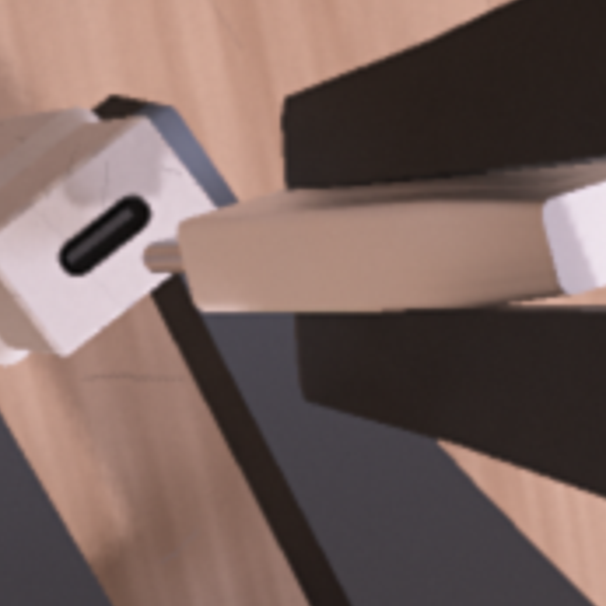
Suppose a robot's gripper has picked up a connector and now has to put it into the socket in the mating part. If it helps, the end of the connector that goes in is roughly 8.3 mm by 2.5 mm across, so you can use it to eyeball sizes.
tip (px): [185, 248]
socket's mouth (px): [104, 235]
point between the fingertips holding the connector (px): [322, 247]
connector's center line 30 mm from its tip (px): [571, 228]
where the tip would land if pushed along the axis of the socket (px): [134, 248]

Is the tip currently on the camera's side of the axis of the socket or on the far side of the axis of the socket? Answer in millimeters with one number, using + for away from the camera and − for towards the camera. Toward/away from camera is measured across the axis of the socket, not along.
2.5

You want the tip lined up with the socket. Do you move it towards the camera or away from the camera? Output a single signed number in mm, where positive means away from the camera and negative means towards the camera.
-2.5

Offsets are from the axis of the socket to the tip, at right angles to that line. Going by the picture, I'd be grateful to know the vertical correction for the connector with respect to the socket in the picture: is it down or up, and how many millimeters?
Up, 1.0 mm

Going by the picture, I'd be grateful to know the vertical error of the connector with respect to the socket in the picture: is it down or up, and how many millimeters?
Down, 1.0 mm

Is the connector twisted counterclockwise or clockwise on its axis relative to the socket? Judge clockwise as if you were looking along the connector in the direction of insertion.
clockwise

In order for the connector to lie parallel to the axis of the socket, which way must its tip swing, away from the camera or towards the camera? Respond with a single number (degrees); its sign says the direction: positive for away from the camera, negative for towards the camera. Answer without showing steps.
9

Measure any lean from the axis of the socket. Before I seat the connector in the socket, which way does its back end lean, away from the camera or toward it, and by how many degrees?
Away from the camera, by 9 degrees.

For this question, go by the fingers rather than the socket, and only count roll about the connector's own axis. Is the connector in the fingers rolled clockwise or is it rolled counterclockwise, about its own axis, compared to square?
counterclockwise

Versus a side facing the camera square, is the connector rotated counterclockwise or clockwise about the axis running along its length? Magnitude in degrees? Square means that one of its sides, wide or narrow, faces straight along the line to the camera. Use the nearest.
counterclockwise, 12°
